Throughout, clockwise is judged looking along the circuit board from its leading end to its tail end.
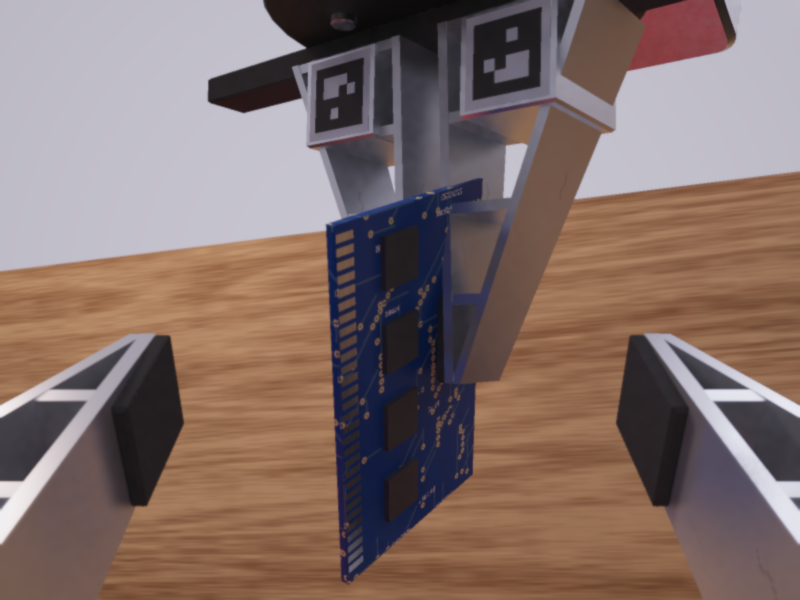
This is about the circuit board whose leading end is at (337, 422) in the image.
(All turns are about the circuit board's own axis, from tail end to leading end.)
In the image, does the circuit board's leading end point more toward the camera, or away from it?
toward

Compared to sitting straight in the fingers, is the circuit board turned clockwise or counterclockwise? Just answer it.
clockwise
